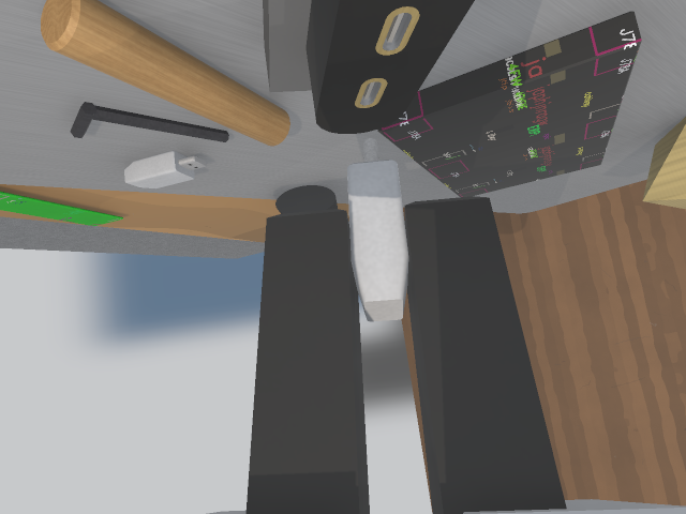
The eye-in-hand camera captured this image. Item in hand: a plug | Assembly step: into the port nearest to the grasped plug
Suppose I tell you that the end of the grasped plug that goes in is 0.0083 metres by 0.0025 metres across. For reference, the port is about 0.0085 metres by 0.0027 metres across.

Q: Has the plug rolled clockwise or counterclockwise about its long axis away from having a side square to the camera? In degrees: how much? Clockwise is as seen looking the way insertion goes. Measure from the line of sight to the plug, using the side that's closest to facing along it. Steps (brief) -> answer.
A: Across its tip, its midline runs from (364, 153) to (377, 152)
Square to the camera, that would run from (364, 153) to (377, 152)
So it's rolled about 0°
Final answer: 0 deg
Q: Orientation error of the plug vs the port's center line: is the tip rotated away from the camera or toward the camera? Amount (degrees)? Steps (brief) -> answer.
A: If it were straight, the plug would be seen about 70° from end-on
It's seen about 48° from end-on
Its rear end leans 70 - 48 = 22° toward the camera, so its tip points away from the camera
Final answer: Away, 22 deg
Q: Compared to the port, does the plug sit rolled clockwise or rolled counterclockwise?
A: Counterclockwise
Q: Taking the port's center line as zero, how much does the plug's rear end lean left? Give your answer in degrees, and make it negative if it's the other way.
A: +3
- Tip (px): (371, 153)
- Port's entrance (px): (370, 93)
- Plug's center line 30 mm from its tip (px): (383, 305)
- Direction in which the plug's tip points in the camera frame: [-0.03, -0.87, 0.49]
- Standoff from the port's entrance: 11.7 mm
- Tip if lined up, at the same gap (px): (379, 152)
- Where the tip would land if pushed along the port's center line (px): (361, 94)
